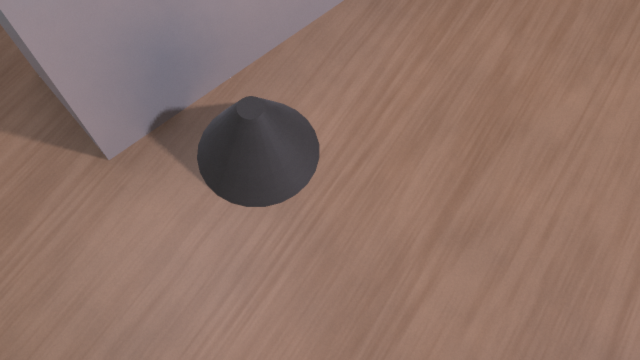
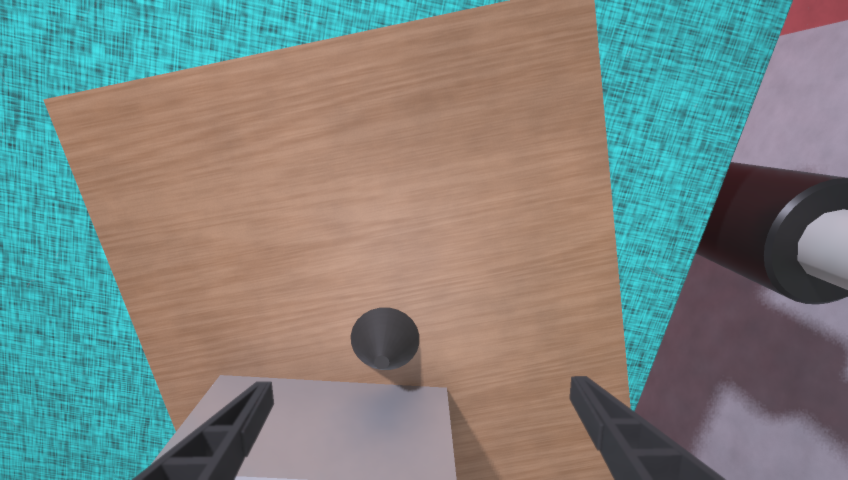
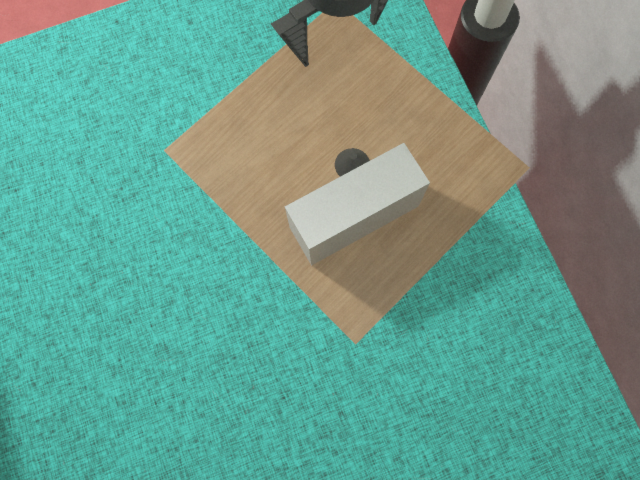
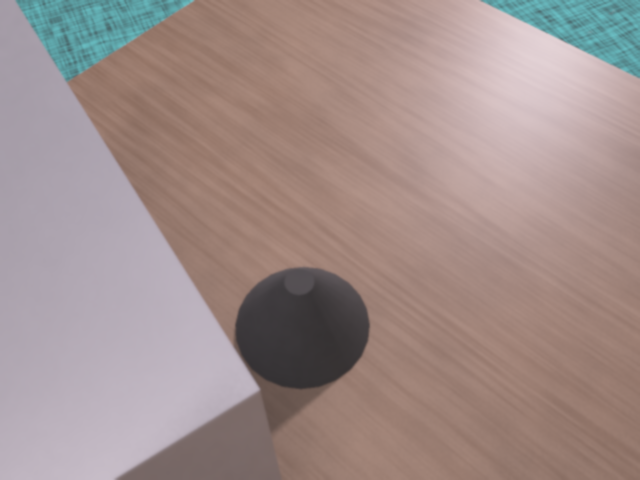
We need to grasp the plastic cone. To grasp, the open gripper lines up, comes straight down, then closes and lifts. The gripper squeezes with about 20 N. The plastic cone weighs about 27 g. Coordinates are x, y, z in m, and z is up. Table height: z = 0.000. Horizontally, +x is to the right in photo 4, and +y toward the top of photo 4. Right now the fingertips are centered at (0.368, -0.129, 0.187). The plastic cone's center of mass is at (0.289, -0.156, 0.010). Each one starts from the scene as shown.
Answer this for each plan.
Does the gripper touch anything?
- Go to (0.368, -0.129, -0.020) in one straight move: Yes
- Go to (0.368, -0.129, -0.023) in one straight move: Yes
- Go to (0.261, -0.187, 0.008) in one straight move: Yes
